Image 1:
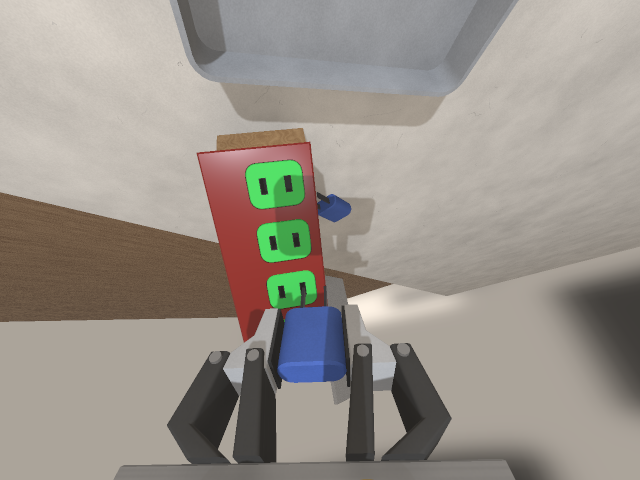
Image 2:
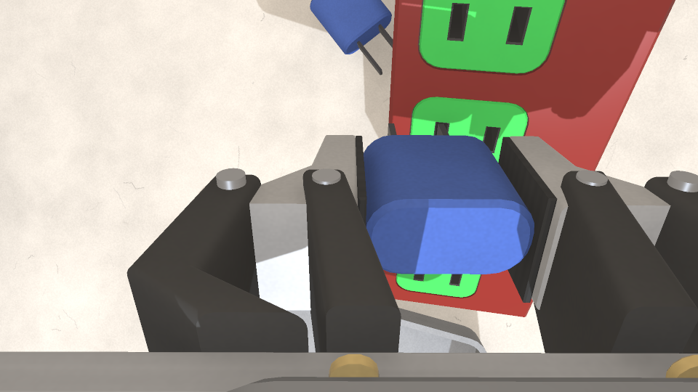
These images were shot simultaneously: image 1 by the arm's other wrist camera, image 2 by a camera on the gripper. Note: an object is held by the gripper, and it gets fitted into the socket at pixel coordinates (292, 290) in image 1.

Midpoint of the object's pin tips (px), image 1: (314, 290)
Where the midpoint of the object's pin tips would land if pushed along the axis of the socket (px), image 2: (415, 129)
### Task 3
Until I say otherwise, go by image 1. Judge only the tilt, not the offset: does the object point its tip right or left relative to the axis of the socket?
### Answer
Right
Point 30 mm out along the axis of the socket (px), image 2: (465, 222)
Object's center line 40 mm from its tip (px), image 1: (312, 355)
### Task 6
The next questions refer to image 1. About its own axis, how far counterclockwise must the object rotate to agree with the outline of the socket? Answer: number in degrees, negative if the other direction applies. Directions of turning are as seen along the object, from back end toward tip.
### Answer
0
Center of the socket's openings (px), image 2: (465, 137)
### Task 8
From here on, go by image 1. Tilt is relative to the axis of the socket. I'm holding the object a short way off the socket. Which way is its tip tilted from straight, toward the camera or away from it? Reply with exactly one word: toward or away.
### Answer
toward
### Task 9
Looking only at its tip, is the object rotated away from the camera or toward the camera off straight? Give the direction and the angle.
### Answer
Toward the camera, 15°
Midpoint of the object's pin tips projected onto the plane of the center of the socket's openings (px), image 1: (314, 288)
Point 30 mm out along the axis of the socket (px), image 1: (294, 321)
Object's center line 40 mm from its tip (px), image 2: (441, 216)
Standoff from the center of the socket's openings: 2 mm
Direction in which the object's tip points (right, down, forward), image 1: [0.01, -0.55, 0.84]
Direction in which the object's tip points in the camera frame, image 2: [0.00, -0.49, 0.87]
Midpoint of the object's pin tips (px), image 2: (414, 134)
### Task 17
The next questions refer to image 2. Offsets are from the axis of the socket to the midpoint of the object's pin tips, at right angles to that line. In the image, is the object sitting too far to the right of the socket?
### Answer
No
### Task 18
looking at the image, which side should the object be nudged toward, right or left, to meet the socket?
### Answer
right
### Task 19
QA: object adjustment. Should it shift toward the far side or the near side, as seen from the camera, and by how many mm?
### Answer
Far side, 2 mm
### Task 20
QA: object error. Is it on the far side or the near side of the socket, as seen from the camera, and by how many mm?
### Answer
Near side, 2 mm
